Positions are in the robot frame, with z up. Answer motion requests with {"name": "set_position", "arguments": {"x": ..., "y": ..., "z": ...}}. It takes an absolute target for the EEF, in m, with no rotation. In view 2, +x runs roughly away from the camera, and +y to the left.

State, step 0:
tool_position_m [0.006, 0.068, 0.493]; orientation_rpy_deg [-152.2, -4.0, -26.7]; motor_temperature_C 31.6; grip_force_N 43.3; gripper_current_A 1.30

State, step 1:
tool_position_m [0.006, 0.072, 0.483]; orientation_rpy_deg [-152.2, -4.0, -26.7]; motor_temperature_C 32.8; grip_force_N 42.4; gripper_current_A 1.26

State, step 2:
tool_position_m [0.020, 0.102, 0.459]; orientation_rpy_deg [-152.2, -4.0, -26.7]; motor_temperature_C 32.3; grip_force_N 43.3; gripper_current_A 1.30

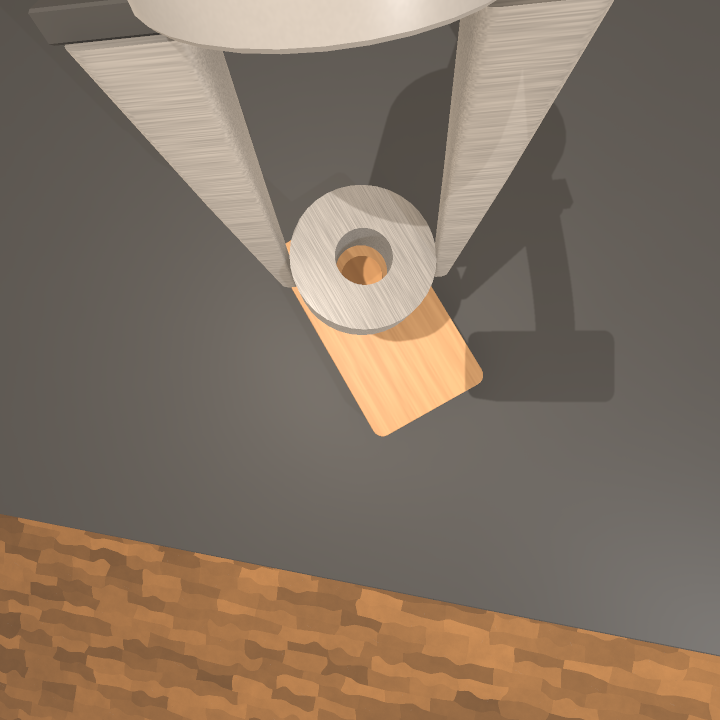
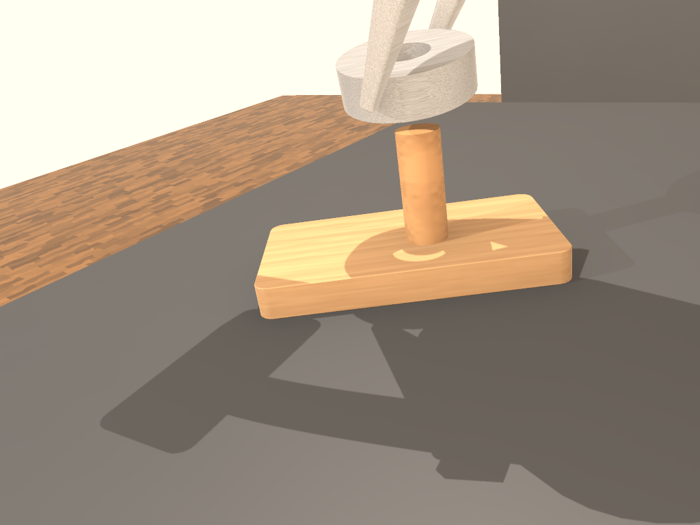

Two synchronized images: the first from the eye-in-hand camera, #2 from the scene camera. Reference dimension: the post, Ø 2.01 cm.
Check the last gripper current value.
1.30 A
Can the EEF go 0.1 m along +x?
{"name": "set_position", "arguments": {"x": 0.120, "y": 0.102, "z": 0.459}}
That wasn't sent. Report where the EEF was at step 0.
[0.006, 0.068, 0.493]
